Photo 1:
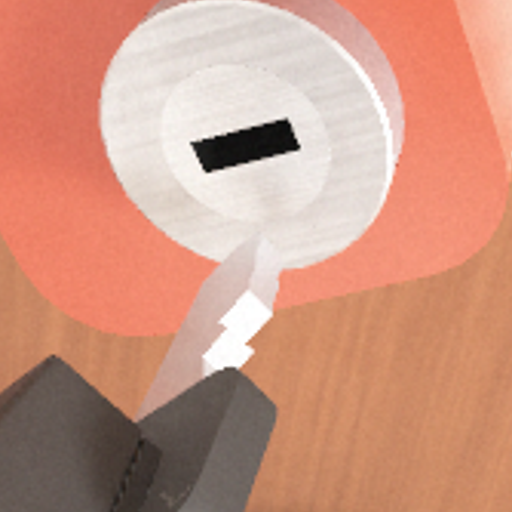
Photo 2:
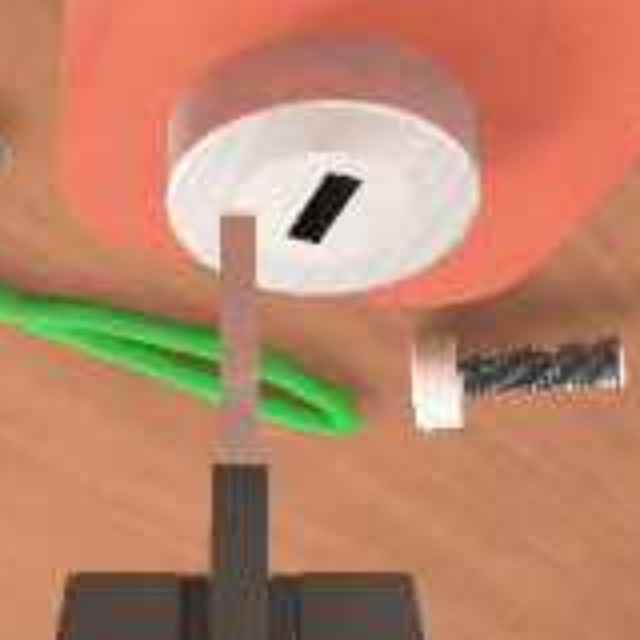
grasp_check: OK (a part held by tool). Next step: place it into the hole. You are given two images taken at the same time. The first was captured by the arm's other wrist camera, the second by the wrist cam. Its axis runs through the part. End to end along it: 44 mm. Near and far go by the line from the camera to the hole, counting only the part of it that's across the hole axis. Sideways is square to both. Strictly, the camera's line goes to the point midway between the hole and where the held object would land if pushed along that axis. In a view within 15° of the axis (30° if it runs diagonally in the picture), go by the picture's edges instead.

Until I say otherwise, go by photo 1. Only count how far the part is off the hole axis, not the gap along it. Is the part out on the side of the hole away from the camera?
Yes

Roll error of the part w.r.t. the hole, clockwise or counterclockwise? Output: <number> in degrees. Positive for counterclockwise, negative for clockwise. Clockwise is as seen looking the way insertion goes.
20.6

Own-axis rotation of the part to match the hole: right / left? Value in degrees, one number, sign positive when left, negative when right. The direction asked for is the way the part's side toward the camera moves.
-20.6
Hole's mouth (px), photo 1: x=245, y=146
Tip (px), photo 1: x=258, y=249
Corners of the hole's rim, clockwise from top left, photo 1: x=190, y=142, x=288, y=117, x=301, y=149, x=205, y=173
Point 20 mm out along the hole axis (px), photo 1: x=182, y=263
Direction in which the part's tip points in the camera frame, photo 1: [0.05, -0.59, 0.80]
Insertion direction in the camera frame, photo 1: [0.05, -0.59, 0.80]
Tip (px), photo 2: x=238, y=220
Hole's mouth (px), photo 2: x=323, y=208
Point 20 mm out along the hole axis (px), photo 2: x=330, y=419
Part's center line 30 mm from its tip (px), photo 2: x=239, y=566
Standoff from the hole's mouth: 0.4 cm
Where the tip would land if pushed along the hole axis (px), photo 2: x=238, y=178
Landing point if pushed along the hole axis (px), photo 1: x=268, y=227
